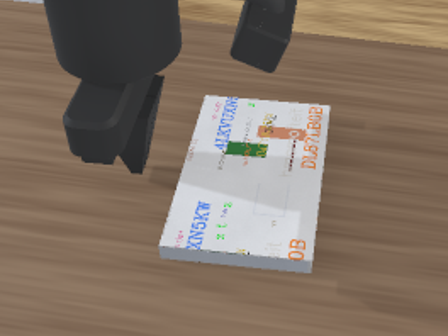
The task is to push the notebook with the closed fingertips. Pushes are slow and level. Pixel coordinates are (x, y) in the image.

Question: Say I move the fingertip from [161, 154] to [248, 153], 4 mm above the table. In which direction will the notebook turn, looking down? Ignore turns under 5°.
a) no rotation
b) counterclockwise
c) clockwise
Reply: c

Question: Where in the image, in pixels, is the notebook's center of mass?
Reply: [252, 175]

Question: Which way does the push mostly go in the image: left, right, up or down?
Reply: right
